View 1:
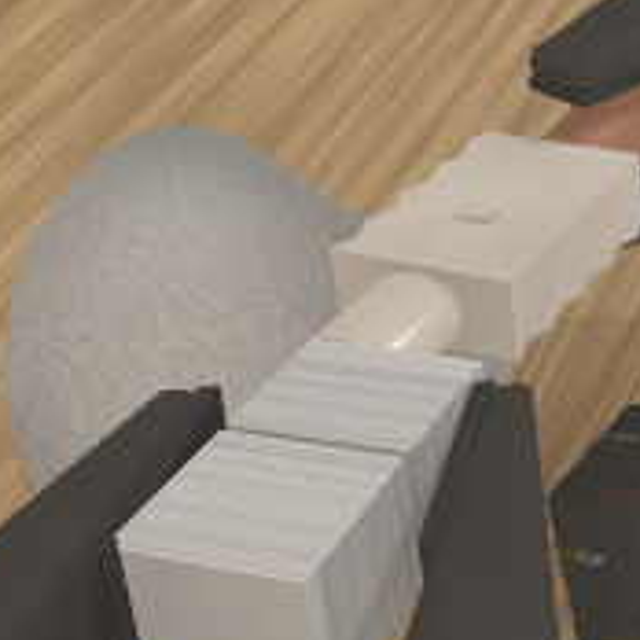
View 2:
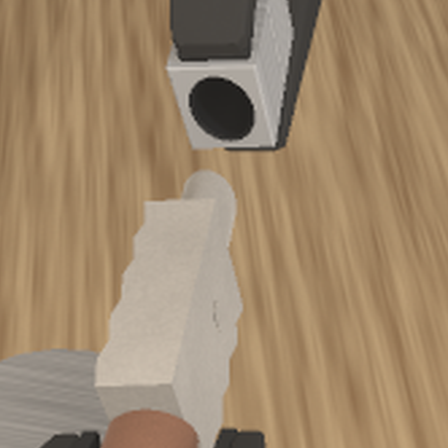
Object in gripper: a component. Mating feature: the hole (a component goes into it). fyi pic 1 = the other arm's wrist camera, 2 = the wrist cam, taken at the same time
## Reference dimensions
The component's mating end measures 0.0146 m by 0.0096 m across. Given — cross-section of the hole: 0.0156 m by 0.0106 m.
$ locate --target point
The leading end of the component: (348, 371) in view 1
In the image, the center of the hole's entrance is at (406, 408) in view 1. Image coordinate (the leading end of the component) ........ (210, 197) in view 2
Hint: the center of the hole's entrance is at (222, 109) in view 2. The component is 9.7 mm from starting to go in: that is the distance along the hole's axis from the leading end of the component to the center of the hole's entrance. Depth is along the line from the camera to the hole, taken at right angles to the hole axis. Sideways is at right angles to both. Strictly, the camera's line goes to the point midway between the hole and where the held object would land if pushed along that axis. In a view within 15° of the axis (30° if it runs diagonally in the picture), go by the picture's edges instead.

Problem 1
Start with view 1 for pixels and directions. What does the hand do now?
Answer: Swing the component's tail end 4 deg left and 5 deg to the far side, pivoting on its tip. Move the component 8.0 mm right and 11.5 mm to the near side. Then slide it straight in.
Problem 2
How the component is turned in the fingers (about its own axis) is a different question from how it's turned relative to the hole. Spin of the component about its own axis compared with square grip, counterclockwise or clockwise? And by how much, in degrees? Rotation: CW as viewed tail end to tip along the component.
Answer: 0 deg
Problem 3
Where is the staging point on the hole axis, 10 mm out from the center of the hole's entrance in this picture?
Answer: (447, 359)
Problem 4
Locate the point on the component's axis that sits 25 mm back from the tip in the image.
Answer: (461, 270)
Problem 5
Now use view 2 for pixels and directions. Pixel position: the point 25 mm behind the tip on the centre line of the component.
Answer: (187, 294)
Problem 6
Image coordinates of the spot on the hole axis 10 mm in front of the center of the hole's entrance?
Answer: (214, 148)
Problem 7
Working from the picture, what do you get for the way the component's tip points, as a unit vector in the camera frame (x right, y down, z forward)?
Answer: [-0.02, -0.65, 0.76]
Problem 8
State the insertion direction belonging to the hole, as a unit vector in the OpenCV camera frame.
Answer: [-0.01, -0.74, 0.68]
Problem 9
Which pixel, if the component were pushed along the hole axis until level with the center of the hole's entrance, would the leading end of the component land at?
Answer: (218, 160)
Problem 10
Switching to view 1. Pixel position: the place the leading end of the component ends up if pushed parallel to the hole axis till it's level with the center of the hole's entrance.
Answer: (305, 418)
